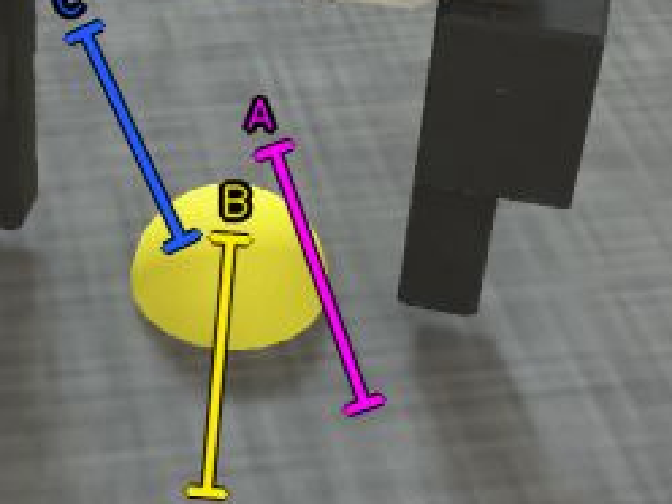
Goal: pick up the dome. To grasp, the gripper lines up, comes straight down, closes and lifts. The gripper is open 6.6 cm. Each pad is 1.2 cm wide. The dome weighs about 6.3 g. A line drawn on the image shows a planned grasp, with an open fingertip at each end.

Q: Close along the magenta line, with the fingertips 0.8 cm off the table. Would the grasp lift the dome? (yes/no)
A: no
